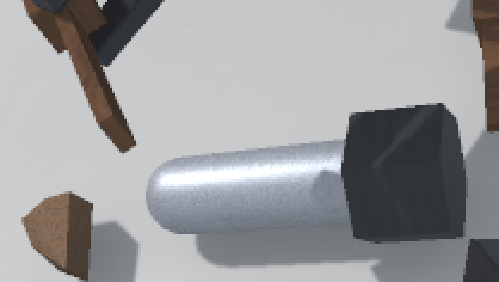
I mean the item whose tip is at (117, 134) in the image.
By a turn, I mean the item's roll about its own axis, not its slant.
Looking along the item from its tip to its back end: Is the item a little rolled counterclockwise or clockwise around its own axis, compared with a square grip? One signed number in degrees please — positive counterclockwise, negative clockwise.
-4
